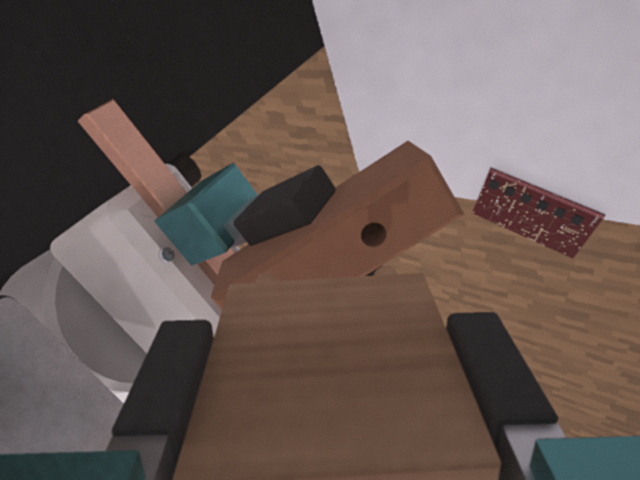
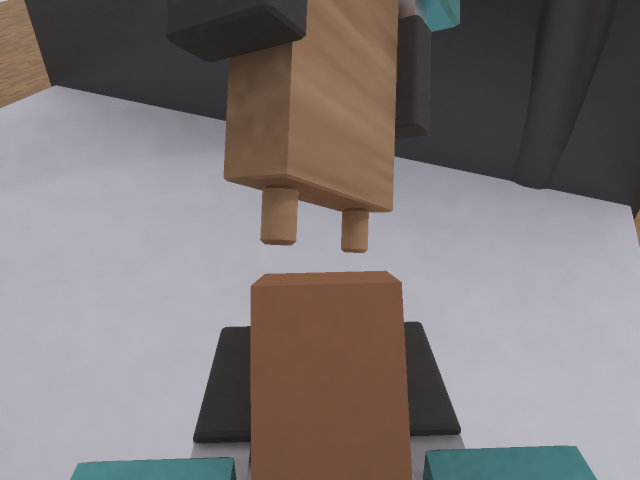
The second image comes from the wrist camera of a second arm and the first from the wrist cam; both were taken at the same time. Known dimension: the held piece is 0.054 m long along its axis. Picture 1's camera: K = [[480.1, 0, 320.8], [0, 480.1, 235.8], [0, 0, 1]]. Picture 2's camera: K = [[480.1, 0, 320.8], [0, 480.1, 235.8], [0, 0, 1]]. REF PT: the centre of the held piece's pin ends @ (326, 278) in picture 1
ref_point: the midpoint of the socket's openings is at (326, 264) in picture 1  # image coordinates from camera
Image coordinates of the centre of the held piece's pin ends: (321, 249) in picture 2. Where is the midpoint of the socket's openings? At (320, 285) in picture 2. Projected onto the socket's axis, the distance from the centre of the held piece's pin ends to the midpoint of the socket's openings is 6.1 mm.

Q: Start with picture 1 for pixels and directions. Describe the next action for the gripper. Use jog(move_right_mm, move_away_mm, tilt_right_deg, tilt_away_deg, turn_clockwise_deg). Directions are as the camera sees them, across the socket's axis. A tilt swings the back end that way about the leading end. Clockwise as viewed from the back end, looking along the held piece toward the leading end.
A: jog(0.5, -0.6, 4, -5, -29)
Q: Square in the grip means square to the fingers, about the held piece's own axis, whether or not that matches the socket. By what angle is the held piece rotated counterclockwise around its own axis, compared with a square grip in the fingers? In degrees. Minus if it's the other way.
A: 2
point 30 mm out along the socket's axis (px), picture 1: (338, 331)
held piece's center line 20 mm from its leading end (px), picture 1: (329, 332)
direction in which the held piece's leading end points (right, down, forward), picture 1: [-0.02, -0.44, 0.90]
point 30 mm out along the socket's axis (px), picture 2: (315, 117)
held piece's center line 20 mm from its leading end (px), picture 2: (325, 133)
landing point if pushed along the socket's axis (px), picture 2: (322, 285)
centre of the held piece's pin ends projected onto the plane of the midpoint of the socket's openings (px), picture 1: (324, 267)
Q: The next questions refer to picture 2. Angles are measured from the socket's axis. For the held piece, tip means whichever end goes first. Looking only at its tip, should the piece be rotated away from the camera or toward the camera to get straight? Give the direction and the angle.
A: Toward the camera, 5°
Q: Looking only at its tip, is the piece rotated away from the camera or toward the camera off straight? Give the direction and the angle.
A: Away from the camera, 5°
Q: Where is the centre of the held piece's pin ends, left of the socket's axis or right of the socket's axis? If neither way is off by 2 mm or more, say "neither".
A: neither
